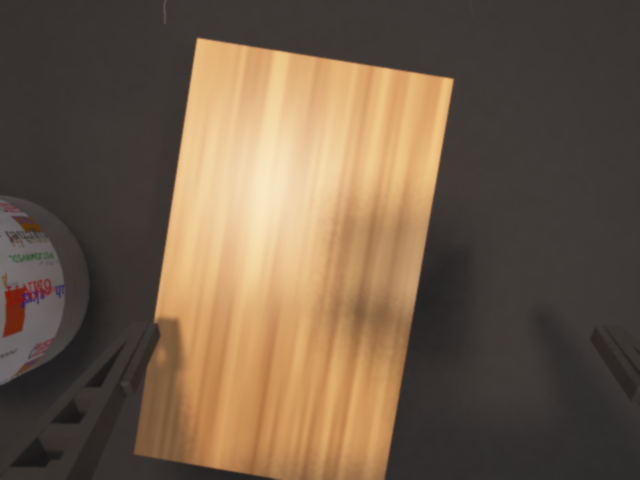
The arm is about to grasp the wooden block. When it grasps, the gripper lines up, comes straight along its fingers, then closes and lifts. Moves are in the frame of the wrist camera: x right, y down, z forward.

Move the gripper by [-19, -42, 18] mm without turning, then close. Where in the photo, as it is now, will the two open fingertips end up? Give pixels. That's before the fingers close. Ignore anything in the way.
[111, 154] and [475, 155]

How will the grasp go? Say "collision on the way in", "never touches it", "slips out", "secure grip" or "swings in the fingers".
secure grip
